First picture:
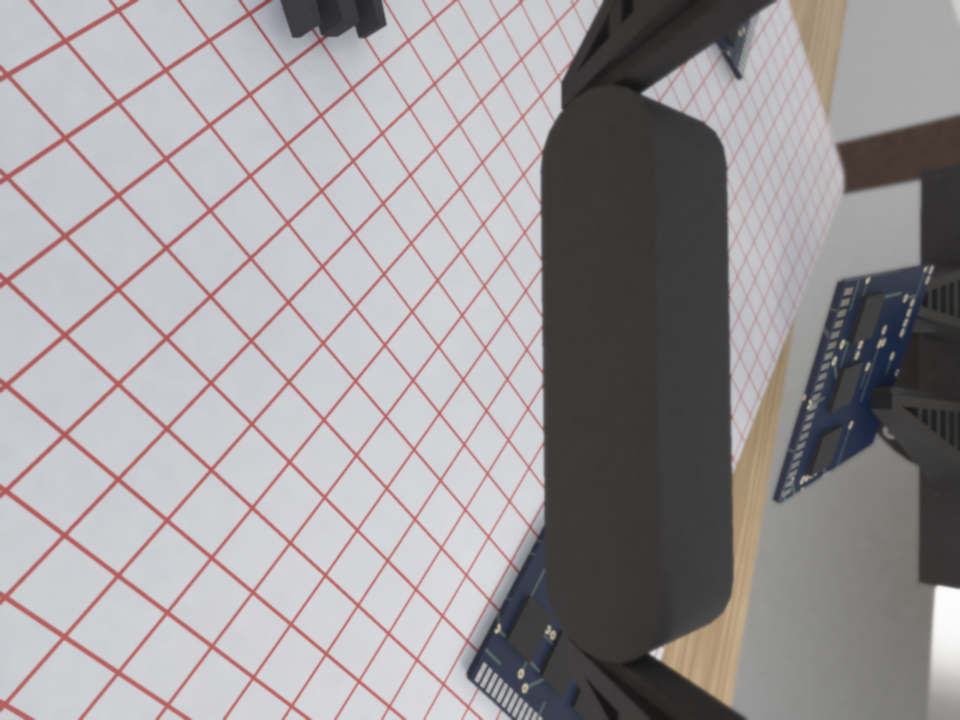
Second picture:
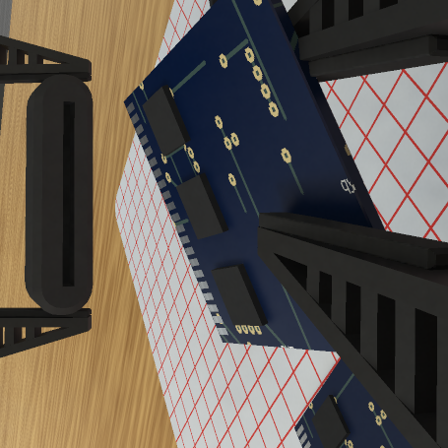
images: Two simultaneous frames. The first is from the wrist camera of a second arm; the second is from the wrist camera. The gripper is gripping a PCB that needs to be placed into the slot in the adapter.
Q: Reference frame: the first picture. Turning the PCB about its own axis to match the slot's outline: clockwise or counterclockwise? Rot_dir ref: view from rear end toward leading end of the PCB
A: clockwise
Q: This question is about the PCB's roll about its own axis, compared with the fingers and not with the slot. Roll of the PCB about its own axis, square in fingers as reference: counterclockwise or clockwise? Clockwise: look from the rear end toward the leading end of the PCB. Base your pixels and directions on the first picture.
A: counterclockwise
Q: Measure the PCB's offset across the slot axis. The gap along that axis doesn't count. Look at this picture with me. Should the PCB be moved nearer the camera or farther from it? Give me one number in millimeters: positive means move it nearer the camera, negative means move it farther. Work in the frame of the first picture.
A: +8.1 mm
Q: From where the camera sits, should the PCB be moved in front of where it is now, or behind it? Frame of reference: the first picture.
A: in front
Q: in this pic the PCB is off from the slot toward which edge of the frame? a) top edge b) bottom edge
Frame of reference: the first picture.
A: b
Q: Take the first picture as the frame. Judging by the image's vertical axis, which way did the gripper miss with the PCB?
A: Down
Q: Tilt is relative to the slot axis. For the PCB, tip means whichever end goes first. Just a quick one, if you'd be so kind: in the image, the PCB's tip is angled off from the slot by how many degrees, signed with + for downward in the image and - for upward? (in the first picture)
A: +9°
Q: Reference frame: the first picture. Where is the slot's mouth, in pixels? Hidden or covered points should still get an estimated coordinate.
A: (672, 371)
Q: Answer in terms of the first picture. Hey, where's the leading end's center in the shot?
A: (806, 397)
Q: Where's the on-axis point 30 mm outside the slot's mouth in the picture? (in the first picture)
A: (784, 370)
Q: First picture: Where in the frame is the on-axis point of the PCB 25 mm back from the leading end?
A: (856, 375)
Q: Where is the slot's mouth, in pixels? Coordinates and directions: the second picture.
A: (68, 192)
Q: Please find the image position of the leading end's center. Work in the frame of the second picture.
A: (175, 217)
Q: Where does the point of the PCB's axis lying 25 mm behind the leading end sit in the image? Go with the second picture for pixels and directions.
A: (235, 193)
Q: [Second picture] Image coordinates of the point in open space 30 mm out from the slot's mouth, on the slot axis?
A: (96, 190)
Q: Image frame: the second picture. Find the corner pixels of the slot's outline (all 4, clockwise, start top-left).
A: (63, 101), (74, 101), (74, 286), (62, 286)
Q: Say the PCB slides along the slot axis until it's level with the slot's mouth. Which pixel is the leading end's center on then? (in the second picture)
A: (99, 213)
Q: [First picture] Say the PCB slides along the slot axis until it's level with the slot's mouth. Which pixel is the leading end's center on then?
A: (619, 411)
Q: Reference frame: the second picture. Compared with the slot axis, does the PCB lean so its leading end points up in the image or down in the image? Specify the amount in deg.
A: 9° down
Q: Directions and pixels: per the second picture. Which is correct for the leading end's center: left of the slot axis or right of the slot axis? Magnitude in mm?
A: 7.9 mm right
